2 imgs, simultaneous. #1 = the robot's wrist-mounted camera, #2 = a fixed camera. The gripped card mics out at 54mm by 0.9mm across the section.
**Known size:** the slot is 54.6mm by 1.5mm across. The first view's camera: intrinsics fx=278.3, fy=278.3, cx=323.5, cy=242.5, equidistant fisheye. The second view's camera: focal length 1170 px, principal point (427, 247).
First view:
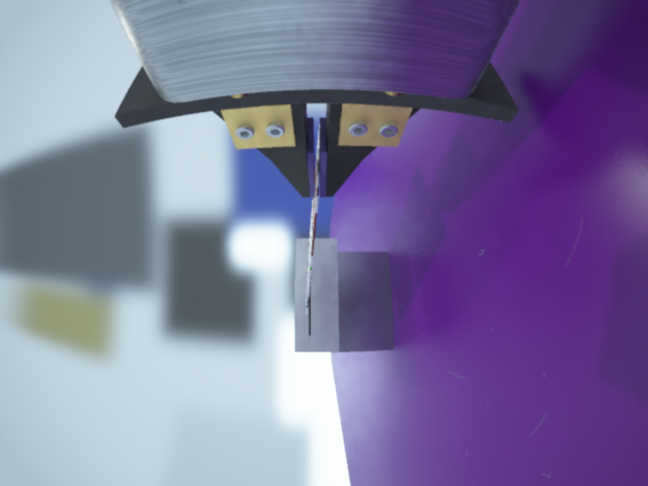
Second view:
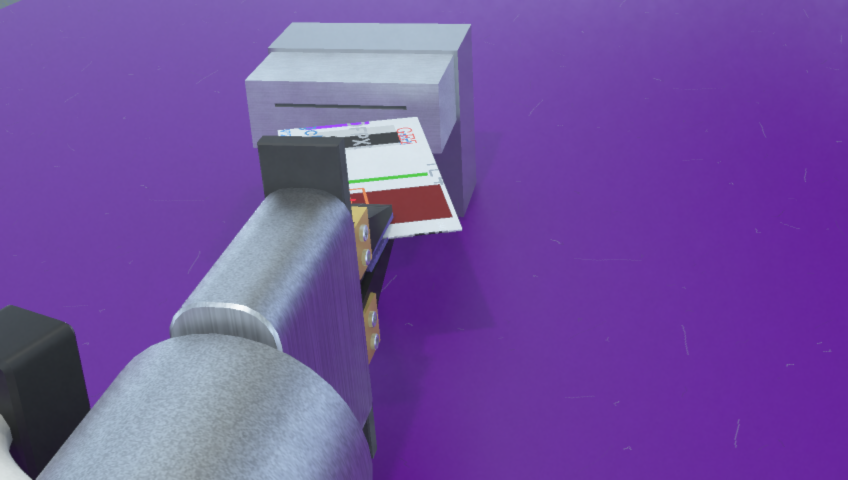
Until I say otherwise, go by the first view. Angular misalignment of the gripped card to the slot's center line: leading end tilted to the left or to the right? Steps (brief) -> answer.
Leading end at (308, 276)
50 mm back along its center line: (313, 217)
If it were straight, that would be at (303, 251)
The difference has a component of 8.5 px to the right
At about 2.2 px/mm, that's 8.5 / 2.2 = 3.9 mm
Its rear end leans asin(3.9 / 50) = 4° that way, so its leading end points to the left
So: left

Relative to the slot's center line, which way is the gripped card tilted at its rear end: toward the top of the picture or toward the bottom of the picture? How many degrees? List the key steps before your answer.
Leading end at (308, 276)
50 mm back along its center line: (313, 217)
If it were straight, that would be at (303, 251)
The difference has a component of 36.4 px toward the top of the picture
At about 2.05 px/mm, that's 36.4 / 2.05 = 17.8 mm
Its rear end leans asin(17.8 / 50) = 21° that way, so its leading end points toward the bottom of the picture
So: 21° up

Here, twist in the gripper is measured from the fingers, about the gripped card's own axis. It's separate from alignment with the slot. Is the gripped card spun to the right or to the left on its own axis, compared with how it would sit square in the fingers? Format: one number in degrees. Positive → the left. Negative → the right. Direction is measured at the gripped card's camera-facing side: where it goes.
2

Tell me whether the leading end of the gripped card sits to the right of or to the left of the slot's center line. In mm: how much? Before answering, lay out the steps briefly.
Leading end at (308, 276), slot at (309, 294)
Gap along the axis ≈ 19.4 mm
Pushed straight in, it lands at (309, 282)
Its miss has a component of 0.6 px to the left
Scale that way ≈ 1.48 px/mm
Offset = 0.6 / 1.48 = 0.4 mm
So: 0.4 mm left

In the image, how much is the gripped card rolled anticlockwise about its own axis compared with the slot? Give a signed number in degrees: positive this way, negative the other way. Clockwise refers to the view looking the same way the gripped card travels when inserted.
-2

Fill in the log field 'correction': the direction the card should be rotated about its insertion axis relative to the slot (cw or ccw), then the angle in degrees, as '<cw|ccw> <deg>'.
ccw 2

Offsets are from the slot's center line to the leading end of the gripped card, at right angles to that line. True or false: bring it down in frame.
True

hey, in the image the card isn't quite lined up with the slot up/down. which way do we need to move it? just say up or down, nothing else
down
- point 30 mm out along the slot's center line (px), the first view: (308, 286)
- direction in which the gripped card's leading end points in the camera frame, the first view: [-0.09, 0.65, 0.76]
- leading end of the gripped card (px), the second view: (348, 124)
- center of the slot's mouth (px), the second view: (340, 106)
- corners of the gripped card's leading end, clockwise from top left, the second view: (281, 129), (413, 116), (413, 119), (281, 131)
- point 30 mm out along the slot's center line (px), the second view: (320, 135)
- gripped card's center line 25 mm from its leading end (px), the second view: (356, 153)
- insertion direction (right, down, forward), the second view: [0.19, -0.47, 0.86]
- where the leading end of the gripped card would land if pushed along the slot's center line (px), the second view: (360, 106)

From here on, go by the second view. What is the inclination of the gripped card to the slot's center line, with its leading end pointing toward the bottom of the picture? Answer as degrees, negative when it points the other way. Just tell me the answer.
-4

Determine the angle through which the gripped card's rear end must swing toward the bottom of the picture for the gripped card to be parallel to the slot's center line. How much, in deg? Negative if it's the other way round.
-4
